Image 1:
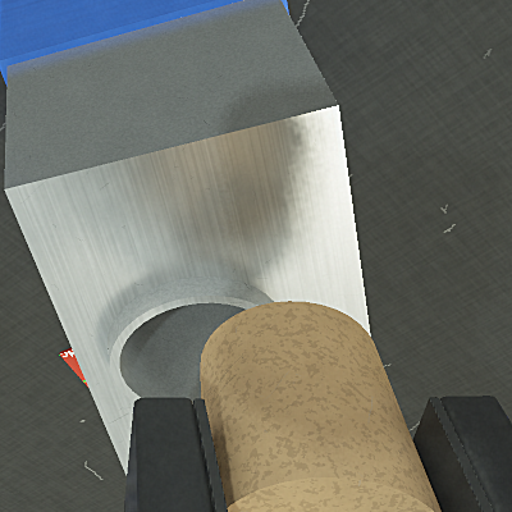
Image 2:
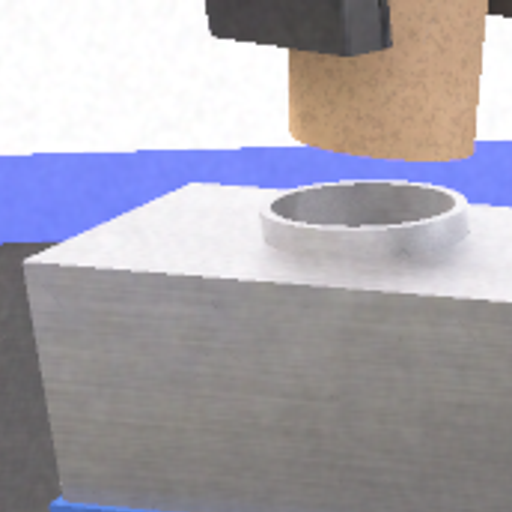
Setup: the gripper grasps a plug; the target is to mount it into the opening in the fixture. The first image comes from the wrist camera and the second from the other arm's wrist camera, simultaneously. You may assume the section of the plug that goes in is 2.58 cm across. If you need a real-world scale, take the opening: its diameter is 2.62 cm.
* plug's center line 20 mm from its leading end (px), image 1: [311, 487]
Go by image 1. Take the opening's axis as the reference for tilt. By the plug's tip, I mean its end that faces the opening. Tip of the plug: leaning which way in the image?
Right
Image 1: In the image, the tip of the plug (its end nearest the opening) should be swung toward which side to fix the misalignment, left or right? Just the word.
left
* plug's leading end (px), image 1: [287, 365]
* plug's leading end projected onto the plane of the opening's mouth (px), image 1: [267, 303]
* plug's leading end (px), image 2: [382, 143]
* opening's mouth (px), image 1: [199, 359]
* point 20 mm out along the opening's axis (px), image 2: [349, 61]
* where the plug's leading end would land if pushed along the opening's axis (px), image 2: [390, 229]
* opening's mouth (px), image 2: [364, 204]
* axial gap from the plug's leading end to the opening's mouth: 11.9 mm
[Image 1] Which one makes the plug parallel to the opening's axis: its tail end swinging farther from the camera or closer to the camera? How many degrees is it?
farther, 5.3°
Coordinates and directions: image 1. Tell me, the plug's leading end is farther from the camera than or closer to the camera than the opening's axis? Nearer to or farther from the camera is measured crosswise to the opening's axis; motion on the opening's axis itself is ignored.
closer
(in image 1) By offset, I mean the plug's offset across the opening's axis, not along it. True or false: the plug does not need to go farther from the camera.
False
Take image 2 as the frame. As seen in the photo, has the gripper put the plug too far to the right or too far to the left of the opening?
It has put it too far to the right.
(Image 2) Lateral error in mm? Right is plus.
3.4 mm
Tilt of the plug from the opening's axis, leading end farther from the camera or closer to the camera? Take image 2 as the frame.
closer
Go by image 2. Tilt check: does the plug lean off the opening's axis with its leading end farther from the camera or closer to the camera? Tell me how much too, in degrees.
closer, 2.3°
